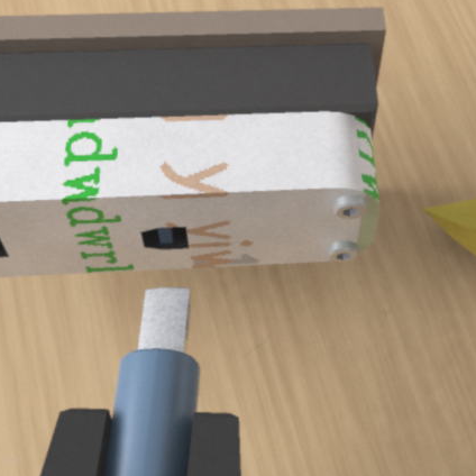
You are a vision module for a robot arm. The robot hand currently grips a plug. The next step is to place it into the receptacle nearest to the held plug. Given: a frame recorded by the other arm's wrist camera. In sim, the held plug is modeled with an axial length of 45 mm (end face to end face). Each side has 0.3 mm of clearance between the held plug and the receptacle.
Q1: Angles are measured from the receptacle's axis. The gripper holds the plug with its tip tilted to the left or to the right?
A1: The tip is tilted to the right.

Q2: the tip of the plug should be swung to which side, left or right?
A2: left

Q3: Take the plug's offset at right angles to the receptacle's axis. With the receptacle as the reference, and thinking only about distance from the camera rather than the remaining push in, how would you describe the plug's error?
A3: Further from the camera than the target

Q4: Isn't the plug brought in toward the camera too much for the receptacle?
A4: No

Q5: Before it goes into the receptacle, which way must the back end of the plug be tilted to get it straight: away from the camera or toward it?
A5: The back end must be tilted 2° away from the camera.

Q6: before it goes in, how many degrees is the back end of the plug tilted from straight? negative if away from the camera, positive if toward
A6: +2°

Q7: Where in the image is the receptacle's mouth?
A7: (165, 238)

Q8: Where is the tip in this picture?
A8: (168, 296)

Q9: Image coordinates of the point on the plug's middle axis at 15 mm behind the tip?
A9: (158, 382)

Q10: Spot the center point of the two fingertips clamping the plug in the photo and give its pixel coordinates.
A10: (154, 421)

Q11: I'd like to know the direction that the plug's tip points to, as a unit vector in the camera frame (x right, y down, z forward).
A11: [0.00, -0.80, 0.59]

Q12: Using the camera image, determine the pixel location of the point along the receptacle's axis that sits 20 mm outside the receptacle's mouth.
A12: (162, 349)

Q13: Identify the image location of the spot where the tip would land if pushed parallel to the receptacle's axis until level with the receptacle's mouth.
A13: (169, 245)

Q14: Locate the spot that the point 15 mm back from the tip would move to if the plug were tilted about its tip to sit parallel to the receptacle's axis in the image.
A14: (167, 383)
